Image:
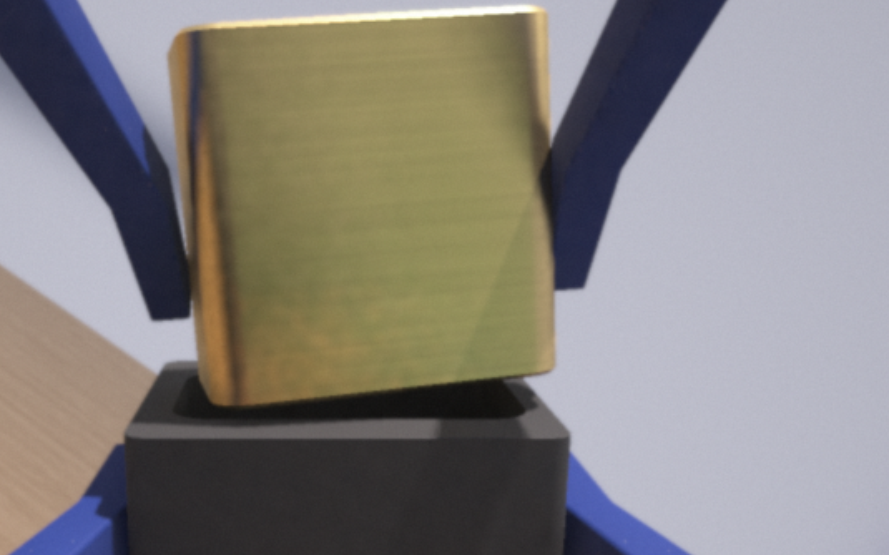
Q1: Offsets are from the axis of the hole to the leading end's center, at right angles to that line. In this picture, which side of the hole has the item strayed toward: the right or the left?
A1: It has strayed toward the right.
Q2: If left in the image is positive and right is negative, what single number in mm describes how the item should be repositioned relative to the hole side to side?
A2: +4.4 mm
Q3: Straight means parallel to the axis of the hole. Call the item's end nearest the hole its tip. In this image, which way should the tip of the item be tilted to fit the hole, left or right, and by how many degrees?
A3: Left, 5 degrees
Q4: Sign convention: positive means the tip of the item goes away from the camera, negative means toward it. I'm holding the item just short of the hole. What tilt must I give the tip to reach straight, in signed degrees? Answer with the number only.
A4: 2
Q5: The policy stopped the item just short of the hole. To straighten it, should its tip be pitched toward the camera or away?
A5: Its tip should be pitched away from the camera.
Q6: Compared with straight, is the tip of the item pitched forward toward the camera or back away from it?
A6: The tip is pitched forward toward the camera.
